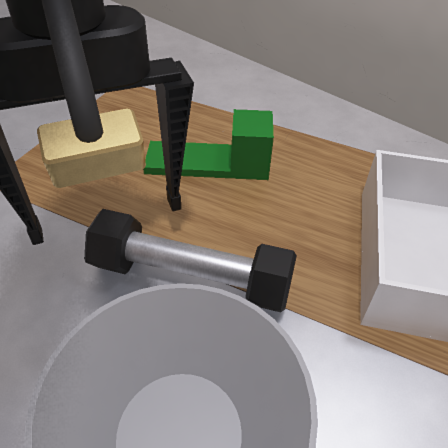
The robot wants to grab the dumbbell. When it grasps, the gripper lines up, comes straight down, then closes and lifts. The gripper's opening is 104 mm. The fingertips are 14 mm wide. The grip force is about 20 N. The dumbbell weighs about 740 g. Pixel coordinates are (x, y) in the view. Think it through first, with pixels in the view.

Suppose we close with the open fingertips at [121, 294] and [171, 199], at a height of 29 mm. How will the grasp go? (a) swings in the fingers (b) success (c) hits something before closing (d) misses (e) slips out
Way in: clear.
The fingers overlap it by 6 mm from their tips.
They meet a corner or a slope.
That's too steep for friction to hold.
Answer: e
